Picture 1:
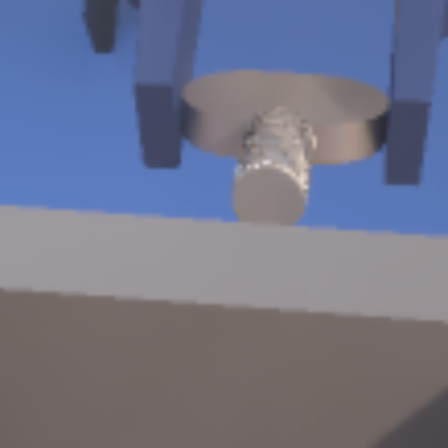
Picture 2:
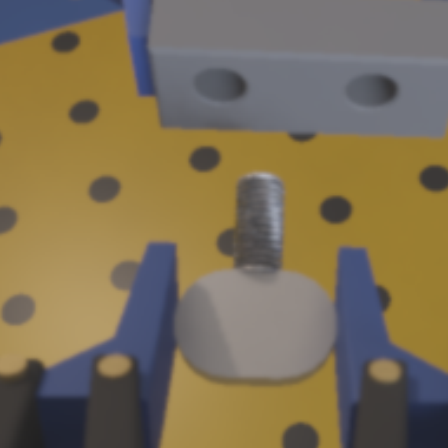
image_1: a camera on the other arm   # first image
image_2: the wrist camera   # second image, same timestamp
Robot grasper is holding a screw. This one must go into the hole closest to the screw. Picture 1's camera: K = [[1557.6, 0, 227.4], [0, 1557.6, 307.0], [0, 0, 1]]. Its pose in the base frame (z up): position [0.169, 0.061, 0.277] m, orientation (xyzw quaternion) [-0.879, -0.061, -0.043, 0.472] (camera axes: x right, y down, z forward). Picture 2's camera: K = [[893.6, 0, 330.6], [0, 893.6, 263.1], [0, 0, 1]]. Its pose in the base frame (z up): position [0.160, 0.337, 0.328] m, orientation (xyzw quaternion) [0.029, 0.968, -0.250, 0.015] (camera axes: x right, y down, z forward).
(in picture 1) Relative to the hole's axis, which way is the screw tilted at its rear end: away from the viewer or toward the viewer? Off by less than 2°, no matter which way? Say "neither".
away
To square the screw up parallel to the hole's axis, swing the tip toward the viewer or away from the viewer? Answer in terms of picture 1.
away
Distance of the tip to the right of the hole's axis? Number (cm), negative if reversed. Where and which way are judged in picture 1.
-0.93
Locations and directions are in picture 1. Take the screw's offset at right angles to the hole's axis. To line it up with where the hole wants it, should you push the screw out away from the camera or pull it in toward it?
Pull in
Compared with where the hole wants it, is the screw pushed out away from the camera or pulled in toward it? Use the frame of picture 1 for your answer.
Pushed out
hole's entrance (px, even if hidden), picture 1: (332, 304)
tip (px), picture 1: (268, 199)
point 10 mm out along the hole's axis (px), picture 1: (336, 259)
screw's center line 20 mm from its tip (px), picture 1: (279, 142)
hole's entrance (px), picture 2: (219, 87)
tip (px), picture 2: (260, 184)
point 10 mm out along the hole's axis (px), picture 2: (217, 124)
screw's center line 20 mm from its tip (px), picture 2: (257, 275)
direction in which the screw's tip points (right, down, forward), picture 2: [0.00, -0.92, 0.40]
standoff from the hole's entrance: 2.42 cm
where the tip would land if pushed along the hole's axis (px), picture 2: (263, 90)
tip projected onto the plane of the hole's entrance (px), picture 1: (251, 302)
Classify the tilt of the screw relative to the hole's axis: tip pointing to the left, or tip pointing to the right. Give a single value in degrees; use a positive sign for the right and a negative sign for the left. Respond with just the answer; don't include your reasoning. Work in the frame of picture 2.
0
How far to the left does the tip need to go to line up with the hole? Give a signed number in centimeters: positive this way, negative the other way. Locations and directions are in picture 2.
+0.93
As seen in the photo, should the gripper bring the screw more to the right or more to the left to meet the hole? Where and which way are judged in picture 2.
It should bring it more to the left.
